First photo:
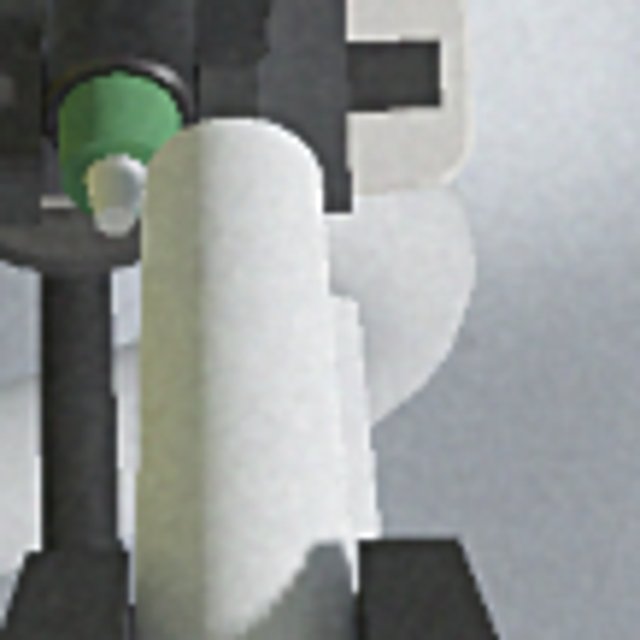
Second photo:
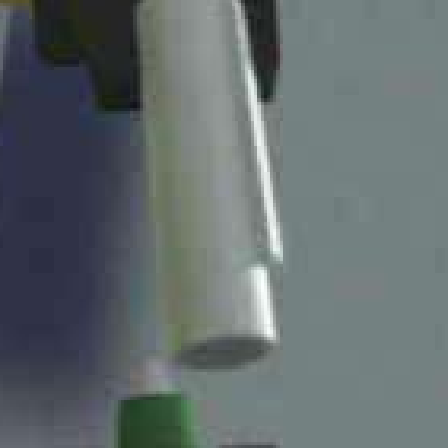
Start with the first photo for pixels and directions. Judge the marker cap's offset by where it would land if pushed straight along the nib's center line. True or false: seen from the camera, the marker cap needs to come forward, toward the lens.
False

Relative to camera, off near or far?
Near

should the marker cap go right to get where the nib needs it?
no

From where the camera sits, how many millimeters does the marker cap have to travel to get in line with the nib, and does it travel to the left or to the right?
9.7 mm, to the left

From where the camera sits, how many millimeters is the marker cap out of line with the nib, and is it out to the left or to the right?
9.7 mm, to the right

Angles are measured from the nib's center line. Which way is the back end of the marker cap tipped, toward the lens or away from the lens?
Toward the lens

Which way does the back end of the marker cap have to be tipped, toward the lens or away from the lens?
Away from the lens

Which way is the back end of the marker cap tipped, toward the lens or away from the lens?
Toward the lens
